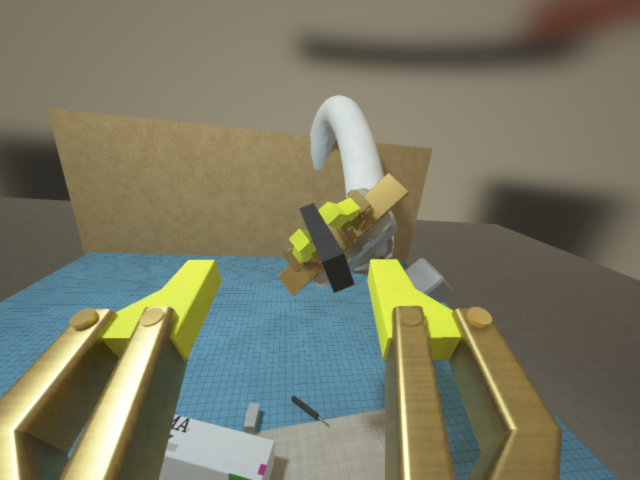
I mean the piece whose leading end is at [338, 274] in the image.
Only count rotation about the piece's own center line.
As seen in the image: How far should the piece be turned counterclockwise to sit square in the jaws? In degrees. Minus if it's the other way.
+24

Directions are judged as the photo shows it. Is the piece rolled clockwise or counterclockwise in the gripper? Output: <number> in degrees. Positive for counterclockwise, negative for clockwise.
-24

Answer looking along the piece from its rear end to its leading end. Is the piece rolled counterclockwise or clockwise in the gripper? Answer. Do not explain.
counterclockwise
